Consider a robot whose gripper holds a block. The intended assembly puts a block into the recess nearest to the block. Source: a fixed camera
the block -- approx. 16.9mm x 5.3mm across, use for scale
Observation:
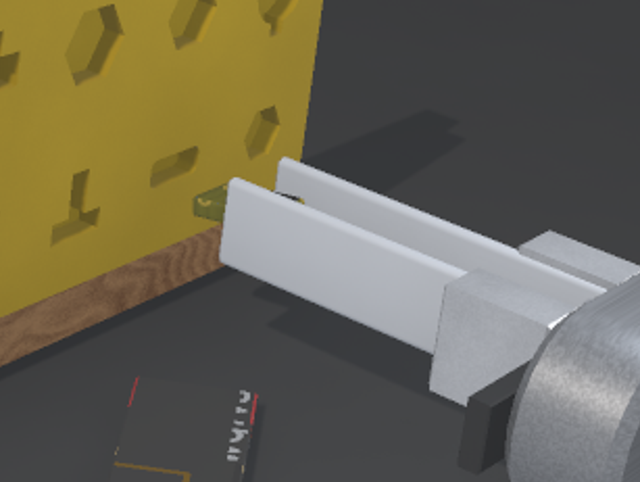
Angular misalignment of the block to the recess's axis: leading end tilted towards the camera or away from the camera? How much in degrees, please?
3.5° away
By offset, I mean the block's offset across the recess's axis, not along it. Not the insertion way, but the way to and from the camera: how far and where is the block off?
2 mm too far from the camera
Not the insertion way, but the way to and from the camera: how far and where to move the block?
2 mm closer to the camera
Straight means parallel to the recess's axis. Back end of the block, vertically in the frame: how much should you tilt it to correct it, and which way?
7.0°, down
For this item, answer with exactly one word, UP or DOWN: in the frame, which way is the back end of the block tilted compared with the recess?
UP
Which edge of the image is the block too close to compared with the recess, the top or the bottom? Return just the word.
bottom
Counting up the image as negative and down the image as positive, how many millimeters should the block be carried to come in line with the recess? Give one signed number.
-4 mm
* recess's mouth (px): (174, 167)
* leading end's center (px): (211, 197)
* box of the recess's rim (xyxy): [150, 146, 198, 188]
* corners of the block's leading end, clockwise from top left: (192, 198), (229, 183), (229, 196), (192, 212)
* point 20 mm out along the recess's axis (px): (235, 192)
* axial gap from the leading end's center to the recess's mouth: 12 mm
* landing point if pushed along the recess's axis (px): (173, 181)
